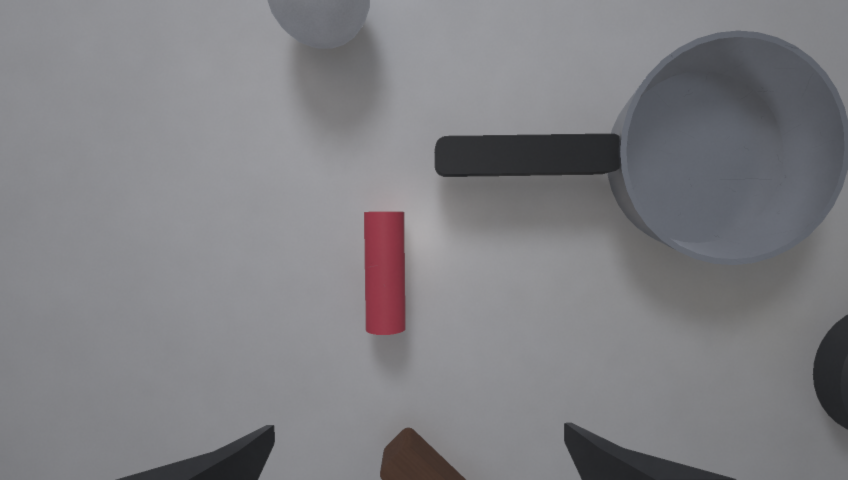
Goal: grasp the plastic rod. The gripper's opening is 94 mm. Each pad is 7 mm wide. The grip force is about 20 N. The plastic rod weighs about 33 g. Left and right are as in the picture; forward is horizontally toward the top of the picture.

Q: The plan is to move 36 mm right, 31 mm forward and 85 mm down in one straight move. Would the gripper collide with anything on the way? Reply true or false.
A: false

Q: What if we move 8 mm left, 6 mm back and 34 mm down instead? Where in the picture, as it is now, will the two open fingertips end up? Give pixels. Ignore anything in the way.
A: [287, 401] and [513, 399]

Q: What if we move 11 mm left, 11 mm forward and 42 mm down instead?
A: [284, 355] and [501, 354]
